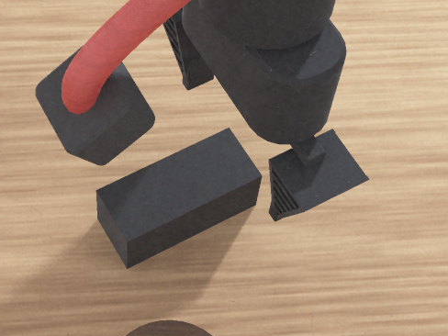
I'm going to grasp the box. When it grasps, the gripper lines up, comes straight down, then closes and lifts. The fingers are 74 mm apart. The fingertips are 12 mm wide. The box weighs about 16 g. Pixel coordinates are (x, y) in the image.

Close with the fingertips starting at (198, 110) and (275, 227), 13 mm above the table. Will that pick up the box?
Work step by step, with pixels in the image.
Way in: clear.
The fingers overlap it by 17 mm from their tips.
Width at the pads: 30 mm
Once gripped, the pads press on it head-on.
Weight: about 16 g
Center of mass: (178, 197), 34 mm horizontally from the middle of where it's gripped
The pads can hold that.
Answer: Yes
